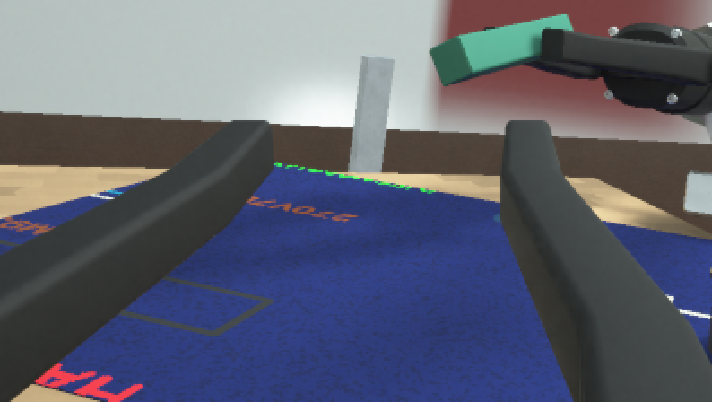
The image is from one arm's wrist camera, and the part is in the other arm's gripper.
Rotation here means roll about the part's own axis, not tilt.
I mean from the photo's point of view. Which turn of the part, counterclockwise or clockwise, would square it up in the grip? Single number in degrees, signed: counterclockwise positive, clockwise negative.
-24
